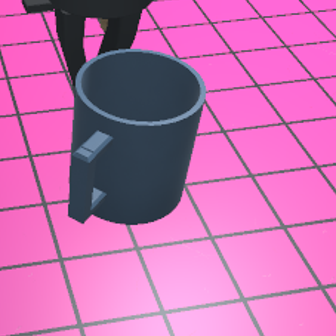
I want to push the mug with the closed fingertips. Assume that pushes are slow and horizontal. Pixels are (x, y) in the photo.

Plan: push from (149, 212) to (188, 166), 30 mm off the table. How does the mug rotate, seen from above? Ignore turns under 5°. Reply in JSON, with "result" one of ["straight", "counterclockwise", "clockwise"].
{"result": "counterclockwise"}
